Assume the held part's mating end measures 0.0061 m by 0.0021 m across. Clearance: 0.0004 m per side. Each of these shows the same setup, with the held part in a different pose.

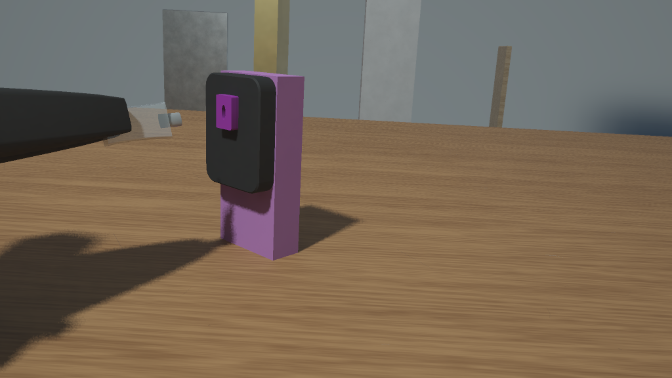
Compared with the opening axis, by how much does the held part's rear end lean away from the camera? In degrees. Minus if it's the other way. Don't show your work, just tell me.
3.5

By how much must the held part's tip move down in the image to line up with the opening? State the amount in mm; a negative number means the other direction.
-2

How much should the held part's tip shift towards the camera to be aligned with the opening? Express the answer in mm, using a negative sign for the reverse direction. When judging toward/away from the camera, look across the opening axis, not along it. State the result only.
3

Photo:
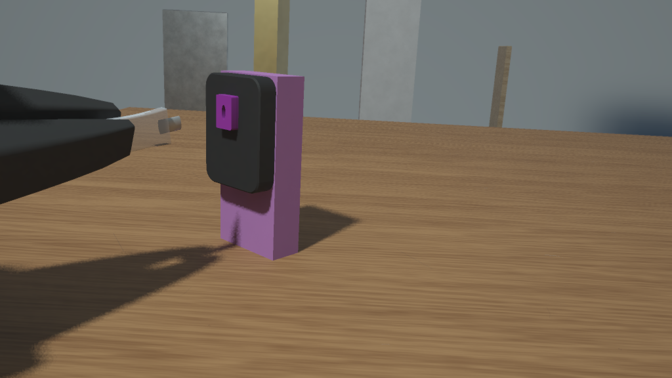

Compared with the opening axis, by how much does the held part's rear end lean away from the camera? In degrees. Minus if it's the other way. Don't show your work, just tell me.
1.3

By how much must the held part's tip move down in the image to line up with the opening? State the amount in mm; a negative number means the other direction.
-3

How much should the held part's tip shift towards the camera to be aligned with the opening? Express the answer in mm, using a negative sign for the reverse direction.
-3

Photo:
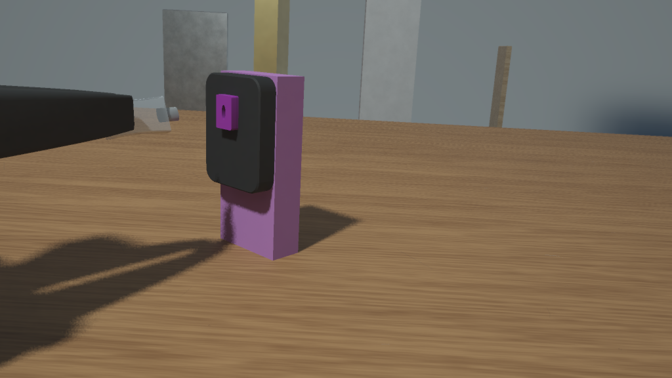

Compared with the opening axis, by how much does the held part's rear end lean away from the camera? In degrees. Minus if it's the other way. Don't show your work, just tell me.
-5.2

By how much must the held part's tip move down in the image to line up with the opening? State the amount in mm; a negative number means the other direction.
0

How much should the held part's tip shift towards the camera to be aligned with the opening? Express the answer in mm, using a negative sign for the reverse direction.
3

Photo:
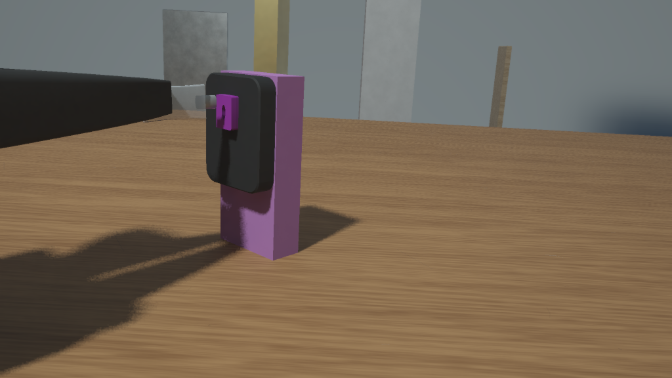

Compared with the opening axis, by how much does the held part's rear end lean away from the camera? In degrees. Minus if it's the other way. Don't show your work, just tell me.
2.1

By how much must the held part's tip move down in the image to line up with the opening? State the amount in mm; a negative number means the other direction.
5

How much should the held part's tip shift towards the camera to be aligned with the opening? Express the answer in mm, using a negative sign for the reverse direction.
-2

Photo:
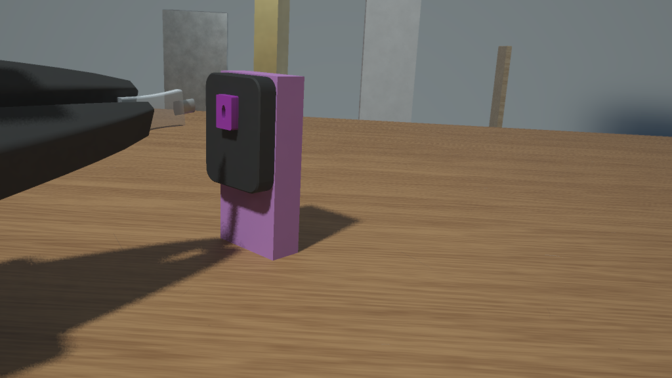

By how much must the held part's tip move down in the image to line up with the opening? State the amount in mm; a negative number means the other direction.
4

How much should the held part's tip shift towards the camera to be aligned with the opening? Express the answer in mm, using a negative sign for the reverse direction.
-1

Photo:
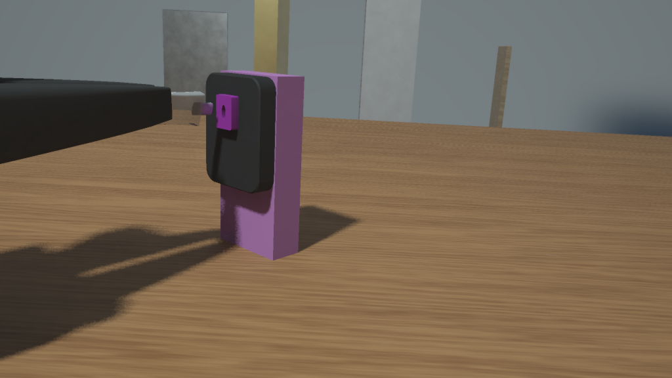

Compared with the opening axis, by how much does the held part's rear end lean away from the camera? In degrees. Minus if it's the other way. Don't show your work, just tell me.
-0.4

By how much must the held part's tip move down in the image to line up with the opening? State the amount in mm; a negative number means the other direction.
2

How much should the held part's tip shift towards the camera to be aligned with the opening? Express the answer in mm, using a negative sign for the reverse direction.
6

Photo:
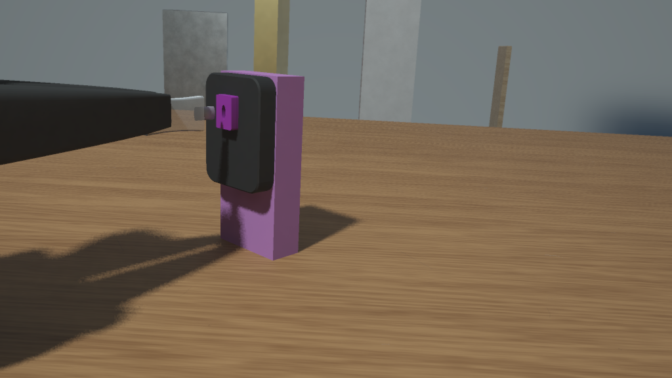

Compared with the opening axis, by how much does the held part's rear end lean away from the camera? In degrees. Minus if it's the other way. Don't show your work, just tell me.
0.0

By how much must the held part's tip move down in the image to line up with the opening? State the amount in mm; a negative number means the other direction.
0

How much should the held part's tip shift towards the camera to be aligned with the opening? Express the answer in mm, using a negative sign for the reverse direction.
0

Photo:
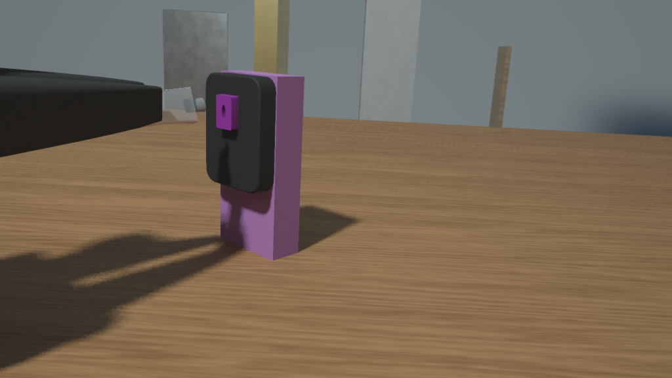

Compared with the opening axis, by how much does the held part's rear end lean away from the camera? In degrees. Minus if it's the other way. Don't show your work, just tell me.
-1.3

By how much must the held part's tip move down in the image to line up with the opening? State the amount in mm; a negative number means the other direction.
4

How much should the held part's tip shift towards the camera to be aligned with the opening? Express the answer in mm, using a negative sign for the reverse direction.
-2
